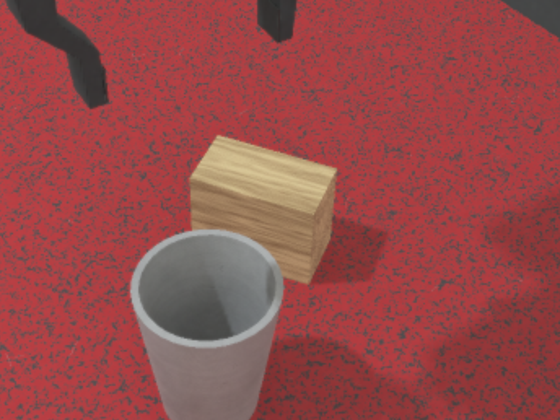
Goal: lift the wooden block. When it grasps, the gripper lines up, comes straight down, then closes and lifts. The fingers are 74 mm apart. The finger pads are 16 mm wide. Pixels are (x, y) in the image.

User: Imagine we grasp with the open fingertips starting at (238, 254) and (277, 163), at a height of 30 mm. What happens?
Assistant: It's held firmly, and lifts cleanly.
